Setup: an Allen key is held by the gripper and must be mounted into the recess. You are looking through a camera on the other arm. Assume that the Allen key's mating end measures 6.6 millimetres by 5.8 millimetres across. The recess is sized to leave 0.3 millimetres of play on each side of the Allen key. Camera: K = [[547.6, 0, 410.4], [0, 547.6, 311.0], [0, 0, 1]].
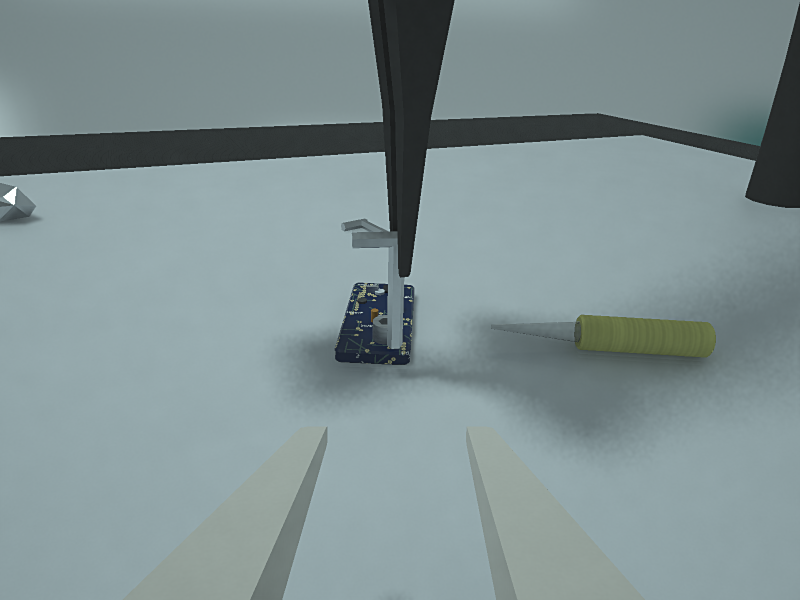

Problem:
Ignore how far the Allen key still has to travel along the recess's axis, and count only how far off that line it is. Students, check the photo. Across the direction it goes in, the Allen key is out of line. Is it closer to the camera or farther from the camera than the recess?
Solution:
Closer
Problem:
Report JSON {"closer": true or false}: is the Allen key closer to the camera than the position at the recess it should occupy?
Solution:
{"closer": true}
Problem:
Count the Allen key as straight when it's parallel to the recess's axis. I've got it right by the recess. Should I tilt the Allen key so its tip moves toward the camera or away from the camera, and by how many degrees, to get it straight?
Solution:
Tip toward the camera, 3°
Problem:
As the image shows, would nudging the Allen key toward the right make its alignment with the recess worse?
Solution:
Yes
